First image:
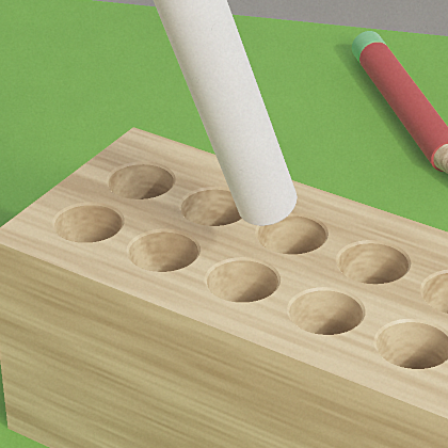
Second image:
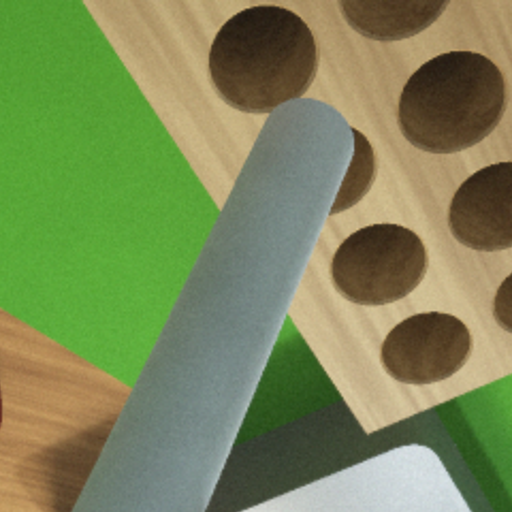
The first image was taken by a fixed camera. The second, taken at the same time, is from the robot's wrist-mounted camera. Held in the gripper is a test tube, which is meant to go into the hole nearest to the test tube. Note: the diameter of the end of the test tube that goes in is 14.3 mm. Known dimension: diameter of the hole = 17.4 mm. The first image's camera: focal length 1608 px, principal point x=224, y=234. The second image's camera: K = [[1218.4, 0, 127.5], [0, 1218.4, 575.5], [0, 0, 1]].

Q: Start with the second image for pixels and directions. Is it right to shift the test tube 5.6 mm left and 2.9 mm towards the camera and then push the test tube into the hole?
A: No. Tilt the test tube's back end 20° right, pivoting on its tip. Then make that move, and push it straight in.
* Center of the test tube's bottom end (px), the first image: x=268, y=205
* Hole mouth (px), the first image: x=242, y=279
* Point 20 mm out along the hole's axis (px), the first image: x=242, y=211
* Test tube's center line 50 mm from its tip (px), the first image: x=209, y=50
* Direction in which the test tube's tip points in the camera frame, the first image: [0.27, 0.65, 0.71]
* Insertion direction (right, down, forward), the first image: [0.01, 0.82, 0.57]
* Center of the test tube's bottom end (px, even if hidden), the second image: x=309, y=137
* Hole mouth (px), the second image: x=262, y=60
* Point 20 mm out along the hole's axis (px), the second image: x=270, y=124
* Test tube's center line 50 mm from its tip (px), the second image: x=210, y=356
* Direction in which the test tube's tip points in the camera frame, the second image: [0.34, -0.77, 0.54]
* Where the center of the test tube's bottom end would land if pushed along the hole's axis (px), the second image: x=298, y=70
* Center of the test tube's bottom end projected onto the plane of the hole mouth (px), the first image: x=267, y=276
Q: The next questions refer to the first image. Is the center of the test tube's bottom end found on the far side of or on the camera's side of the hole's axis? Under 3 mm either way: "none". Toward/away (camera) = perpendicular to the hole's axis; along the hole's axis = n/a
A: none
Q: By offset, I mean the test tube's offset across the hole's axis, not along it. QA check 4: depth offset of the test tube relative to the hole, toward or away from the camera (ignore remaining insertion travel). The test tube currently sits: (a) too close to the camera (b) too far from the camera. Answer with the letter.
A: b
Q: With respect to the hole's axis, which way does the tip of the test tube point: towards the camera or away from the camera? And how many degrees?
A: Away, 13°
